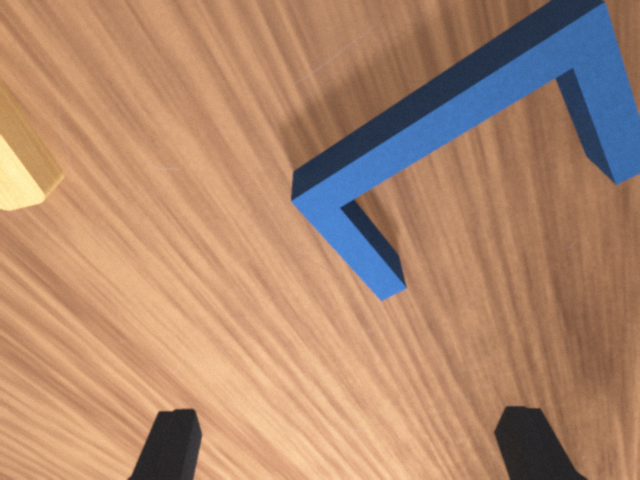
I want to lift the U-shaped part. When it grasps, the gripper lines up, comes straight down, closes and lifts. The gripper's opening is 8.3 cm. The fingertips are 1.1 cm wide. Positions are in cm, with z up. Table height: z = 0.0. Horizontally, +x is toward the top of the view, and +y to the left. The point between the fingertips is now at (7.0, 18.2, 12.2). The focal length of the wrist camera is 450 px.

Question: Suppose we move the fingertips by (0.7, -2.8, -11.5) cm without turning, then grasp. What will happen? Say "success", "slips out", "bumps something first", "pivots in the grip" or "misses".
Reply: bumps something first

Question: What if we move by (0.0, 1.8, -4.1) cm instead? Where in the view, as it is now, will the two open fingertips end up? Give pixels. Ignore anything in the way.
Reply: (171, 311) and (409, 310)

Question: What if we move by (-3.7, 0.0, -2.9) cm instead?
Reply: (230, 403) and (449, 401)
